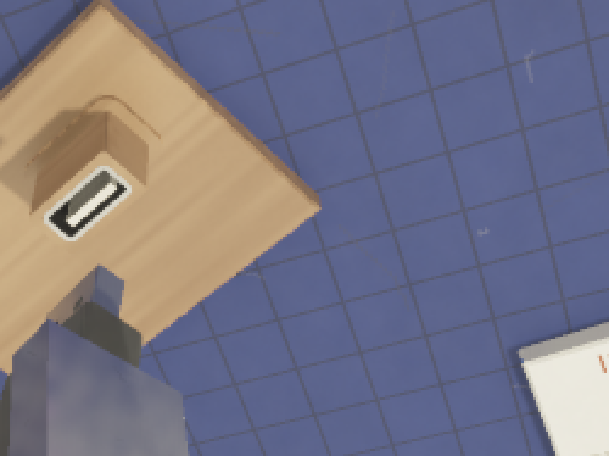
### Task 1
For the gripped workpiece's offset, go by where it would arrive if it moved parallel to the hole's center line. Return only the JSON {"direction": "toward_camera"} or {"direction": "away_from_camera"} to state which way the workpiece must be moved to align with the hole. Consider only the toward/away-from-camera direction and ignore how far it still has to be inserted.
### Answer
{"direction": "away_from_camera"}

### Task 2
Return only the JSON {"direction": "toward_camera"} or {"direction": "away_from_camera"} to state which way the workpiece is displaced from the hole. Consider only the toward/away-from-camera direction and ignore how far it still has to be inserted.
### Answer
{"direction": "toward_camera"}

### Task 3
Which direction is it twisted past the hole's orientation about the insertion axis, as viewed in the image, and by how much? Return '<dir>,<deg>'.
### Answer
counterclockwise,6

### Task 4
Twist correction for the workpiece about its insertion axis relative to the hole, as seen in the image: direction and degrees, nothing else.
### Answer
clockwise 6°

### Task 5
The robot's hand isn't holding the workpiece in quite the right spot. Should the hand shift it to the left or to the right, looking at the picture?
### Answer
It should shift it to the left.

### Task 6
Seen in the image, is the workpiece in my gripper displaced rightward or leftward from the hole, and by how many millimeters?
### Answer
Rightward, 1.3 mm

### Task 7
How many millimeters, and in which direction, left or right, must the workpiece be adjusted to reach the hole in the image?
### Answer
1.3 mm, left
